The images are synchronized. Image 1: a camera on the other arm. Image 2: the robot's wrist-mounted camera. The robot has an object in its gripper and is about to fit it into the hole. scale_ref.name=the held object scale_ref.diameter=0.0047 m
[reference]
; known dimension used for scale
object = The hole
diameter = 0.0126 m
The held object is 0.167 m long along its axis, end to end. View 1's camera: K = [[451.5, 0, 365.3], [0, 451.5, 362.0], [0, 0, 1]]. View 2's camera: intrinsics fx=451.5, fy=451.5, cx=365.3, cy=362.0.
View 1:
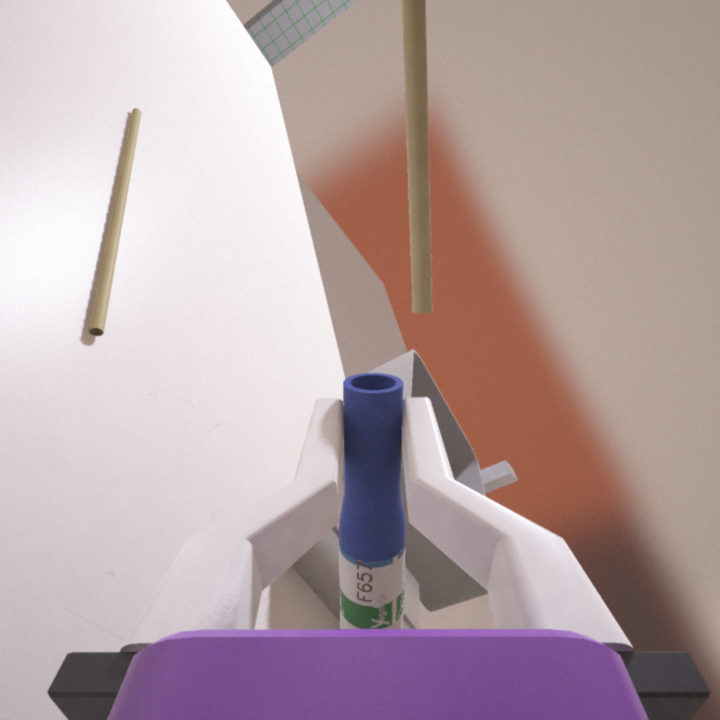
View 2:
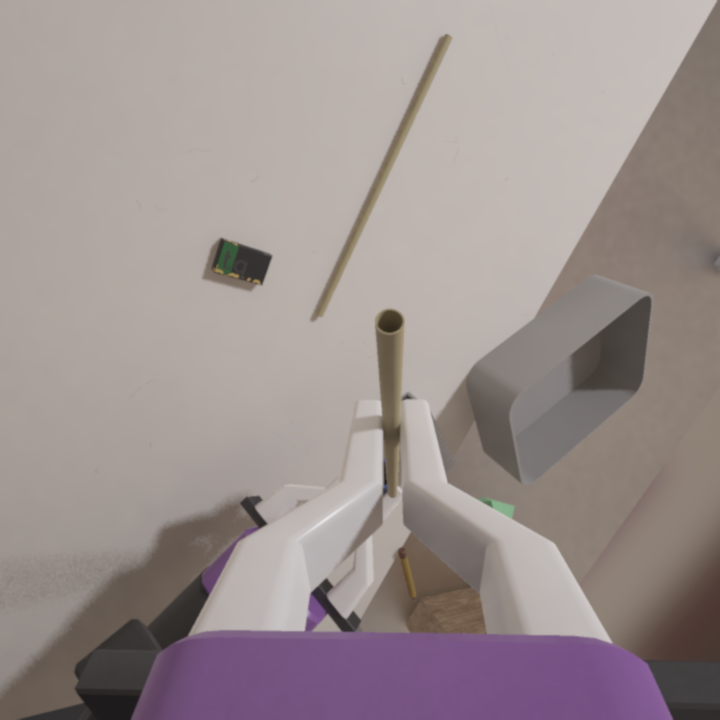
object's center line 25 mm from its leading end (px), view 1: (419, 201)
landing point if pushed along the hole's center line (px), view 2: (389, 498)
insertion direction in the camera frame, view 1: [0.00, 0.96, 0.29]
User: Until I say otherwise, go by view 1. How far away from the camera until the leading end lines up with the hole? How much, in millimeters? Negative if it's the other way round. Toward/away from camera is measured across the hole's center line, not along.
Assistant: 6
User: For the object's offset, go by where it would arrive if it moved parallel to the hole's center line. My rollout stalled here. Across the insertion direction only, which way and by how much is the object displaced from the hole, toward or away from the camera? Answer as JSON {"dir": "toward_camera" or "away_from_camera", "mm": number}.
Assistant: {"dir": "toward_camera", "mm": 6}
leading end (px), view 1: (422, 311)
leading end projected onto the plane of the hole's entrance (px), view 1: (419, 391)
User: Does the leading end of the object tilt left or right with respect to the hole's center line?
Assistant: right
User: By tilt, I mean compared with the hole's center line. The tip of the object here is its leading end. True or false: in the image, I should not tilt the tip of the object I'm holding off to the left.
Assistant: False
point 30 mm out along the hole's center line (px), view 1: (373, 269)
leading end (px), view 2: (392, 493)
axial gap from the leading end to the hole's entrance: 21 mm
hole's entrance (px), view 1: (373, 382)
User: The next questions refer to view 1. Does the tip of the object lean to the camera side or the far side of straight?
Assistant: It leans to the far side, by 3°.
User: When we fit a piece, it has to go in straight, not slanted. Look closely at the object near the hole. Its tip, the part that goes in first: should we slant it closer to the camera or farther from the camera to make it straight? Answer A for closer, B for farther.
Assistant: A
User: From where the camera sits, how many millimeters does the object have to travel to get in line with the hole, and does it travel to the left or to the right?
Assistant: 12 mm, to the left
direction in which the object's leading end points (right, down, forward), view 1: [0.07, 0.94, 0.34]
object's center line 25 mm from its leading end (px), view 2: (392, 484)
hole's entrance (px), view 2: (383, 473)
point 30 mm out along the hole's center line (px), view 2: (387, 461)
